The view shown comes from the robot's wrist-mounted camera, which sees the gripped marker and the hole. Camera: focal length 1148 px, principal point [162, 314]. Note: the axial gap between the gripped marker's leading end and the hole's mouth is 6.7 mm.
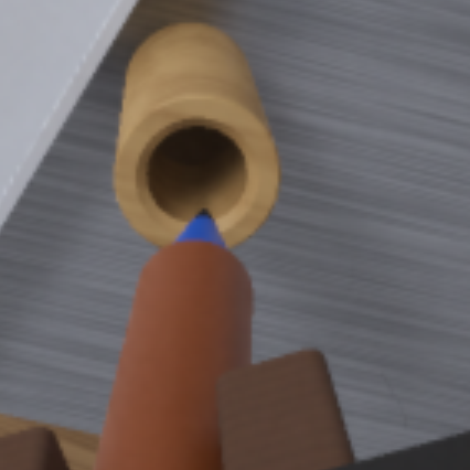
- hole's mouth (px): [197, 178]
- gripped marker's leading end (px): [204, 213]
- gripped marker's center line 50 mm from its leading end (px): [183, 384]
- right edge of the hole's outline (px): [248, 173]
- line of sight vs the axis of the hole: 17°
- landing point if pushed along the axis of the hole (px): [203, 198]
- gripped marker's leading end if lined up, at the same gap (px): [198, 193]

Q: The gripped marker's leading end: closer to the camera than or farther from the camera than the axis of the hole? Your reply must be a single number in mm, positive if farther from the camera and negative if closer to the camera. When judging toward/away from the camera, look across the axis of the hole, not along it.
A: 3

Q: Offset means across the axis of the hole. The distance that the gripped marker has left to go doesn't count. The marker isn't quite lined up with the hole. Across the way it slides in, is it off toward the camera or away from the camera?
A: away
